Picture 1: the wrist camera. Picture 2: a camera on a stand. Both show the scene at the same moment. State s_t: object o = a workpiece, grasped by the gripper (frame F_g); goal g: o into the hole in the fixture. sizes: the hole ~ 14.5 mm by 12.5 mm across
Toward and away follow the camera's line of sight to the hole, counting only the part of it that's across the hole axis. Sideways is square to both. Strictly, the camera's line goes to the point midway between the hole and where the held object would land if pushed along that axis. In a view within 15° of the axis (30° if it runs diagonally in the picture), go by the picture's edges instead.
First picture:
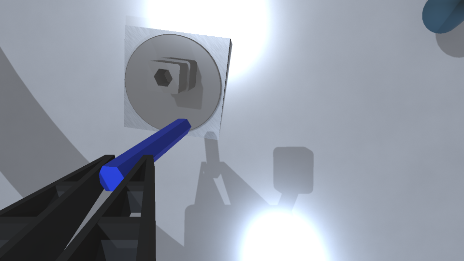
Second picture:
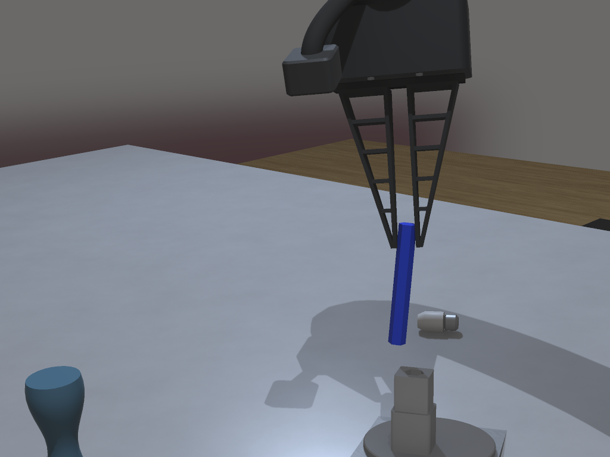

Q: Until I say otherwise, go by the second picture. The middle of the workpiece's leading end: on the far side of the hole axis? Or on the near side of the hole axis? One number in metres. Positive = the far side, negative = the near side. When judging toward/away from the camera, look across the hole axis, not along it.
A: 0.0359
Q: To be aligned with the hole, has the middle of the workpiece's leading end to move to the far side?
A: No
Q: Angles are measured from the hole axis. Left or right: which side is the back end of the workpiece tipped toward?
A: Right
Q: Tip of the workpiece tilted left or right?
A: Left
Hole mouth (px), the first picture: (163,77)
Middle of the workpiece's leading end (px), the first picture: (183,126)
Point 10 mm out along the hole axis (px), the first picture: (158,78)
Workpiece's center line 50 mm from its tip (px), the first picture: (153,147)
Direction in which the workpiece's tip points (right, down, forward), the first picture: [0.15, -0.26, 0.95]
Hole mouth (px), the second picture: (414,372)
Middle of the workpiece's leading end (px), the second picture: (396,342)
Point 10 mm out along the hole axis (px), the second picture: (414,358)
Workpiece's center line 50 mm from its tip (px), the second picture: (402,277)
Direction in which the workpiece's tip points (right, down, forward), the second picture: [-0.07, 0.98, 0.19]
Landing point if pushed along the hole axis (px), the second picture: (396,356)
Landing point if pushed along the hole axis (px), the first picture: (186,122)
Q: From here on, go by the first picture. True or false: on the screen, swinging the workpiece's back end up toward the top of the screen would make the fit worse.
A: True
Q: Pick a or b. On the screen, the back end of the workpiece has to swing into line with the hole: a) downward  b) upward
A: a
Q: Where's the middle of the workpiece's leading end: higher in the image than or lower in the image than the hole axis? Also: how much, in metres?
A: Lower, 0.0379 m
